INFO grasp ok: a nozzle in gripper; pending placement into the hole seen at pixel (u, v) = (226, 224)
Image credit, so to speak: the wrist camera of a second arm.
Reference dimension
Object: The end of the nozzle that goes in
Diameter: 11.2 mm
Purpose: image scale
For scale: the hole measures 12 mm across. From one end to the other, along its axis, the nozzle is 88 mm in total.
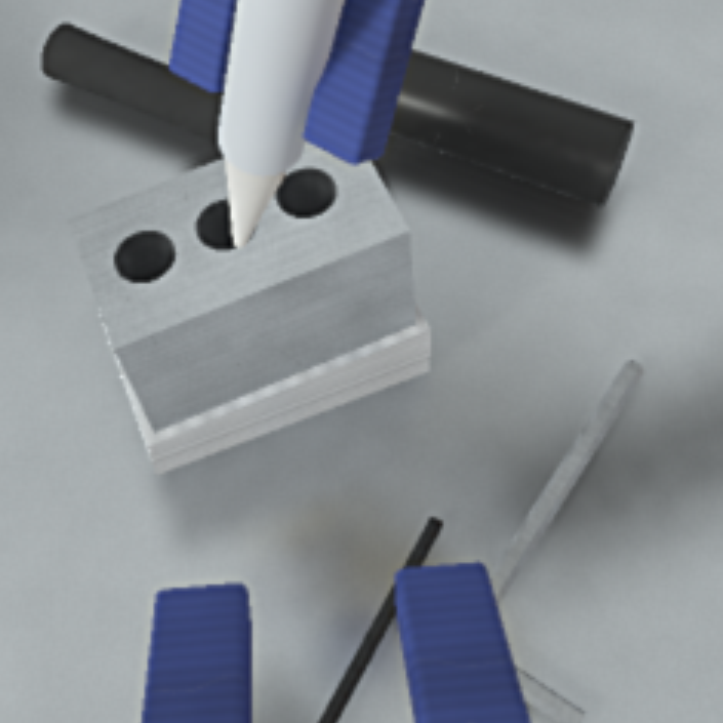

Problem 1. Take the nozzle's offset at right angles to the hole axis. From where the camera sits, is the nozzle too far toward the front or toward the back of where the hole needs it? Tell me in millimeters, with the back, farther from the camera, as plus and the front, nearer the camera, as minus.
-16.6 mm
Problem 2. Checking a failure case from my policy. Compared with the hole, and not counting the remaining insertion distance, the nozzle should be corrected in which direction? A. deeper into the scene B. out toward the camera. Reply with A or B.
A
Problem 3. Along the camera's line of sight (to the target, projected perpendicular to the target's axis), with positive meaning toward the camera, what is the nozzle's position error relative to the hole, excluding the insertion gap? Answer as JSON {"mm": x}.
{"mm": 16.6}
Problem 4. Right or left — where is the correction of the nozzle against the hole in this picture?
Left
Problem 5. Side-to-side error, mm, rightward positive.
1.5 mm
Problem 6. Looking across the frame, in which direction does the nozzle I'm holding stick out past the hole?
To the right.
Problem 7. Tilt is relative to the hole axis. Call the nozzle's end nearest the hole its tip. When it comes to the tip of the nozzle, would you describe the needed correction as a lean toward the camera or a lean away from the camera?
Toward
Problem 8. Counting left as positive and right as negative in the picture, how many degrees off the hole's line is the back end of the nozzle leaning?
-12°
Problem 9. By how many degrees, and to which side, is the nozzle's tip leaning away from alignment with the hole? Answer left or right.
12 degrees, left
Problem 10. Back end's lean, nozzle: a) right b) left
a
